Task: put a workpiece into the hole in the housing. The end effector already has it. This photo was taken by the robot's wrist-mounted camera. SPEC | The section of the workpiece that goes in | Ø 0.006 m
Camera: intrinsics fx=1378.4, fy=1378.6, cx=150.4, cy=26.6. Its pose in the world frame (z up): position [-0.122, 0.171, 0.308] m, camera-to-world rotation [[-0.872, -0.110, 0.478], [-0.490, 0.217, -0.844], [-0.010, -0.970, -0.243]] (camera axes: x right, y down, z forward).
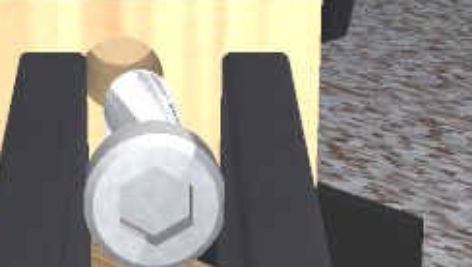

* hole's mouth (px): [121, 76]
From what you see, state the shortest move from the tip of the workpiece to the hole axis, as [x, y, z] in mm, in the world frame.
[1.2, 0.7, -0.1]
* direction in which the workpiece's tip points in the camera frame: [-0.05, -0.19, 0.98]
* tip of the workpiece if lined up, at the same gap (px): [121, 104]
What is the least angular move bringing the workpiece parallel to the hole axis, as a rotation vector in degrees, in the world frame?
[-3, -2, -2]
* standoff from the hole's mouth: 0.0078 m
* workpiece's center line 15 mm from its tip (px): [147, 153]
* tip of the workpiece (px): [138, 103]
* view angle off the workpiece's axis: 14°
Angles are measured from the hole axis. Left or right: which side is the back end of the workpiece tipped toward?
Right
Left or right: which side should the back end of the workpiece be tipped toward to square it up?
Left
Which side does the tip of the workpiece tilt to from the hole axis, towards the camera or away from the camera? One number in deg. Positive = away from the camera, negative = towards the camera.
4
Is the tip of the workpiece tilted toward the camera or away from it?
away
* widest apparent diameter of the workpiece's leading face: 70 px
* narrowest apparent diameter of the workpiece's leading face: 66 px
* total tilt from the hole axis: 4°
